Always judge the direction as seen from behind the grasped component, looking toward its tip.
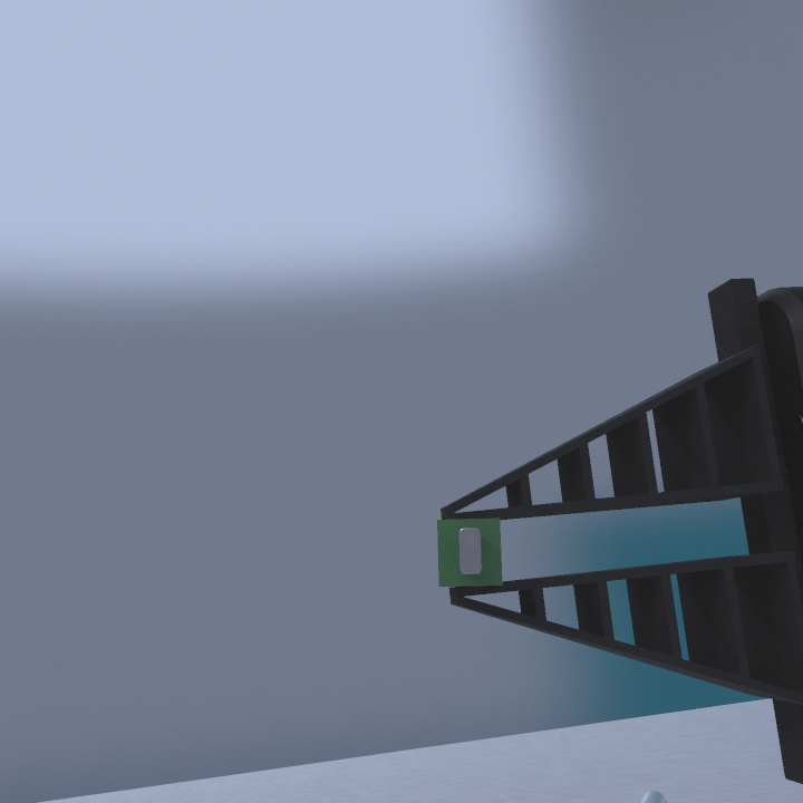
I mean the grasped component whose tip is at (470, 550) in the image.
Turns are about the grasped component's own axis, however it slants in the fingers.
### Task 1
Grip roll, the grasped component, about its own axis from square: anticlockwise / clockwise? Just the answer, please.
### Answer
Anticlockwise
